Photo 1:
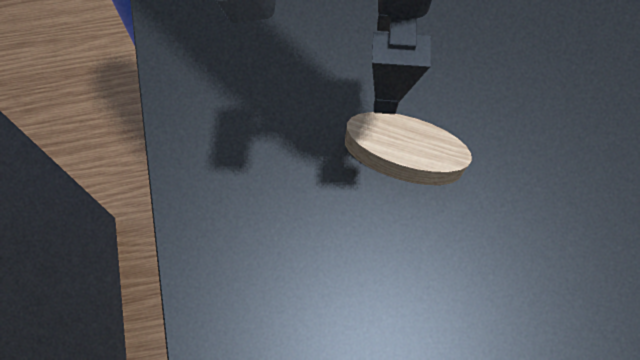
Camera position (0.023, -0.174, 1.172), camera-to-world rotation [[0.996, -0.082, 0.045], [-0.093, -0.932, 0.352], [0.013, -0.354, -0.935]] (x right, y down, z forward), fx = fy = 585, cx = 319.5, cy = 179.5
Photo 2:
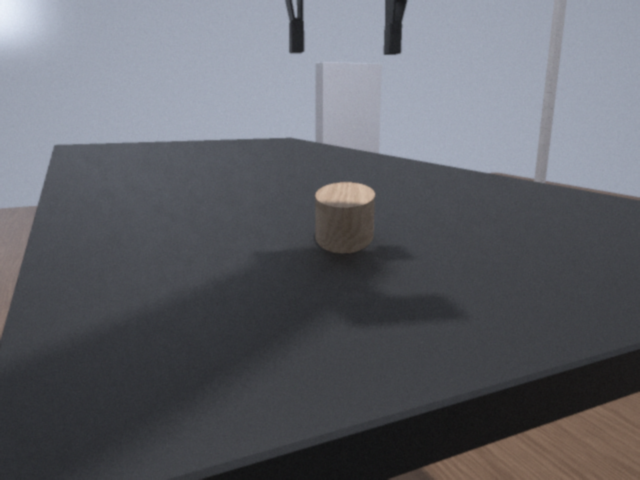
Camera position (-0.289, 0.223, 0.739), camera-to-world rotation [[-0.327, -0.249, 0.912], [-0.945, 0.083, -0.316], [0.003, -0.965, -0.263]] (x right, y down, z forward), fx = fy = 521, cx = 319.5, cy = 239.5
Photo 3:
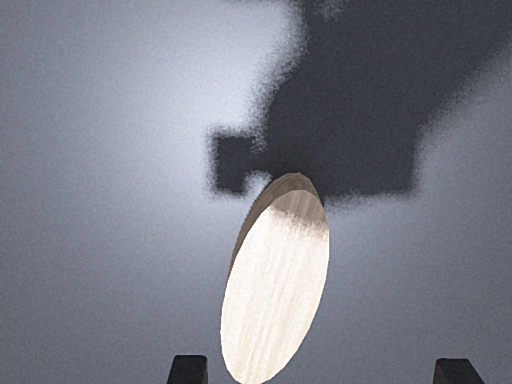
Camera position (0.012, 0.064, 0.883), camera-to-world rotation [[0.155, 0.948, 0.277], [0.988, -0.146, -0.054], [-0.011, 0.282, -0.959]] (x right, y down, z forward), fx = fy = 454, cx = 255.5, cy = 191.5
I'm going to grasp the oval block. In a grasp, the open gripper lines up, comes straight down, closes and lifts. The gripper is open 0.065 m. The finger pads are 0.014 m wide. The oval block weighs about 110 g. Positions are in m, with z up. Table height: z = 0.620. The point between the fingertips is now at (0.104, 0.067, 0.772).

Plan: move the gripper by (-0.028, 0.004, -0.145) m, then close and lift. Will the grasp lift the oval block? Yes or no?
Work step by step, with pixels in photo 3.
Open fingertips: (234, 168) and (346, 169)
Their height above the table: 0.007 m
Way in: clear.
The fingers overlap it by 0.030 m from their tips.
They meet a corner or a slope.
That's too steep for friction to hold.
Answer: No

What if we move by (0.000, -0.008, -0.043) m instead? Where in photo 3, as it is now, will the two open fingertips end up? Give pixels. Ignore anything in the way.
(200, 306) and (370, 308)

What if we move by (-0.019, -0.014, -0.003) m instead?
(150, 322) and (377, 324)
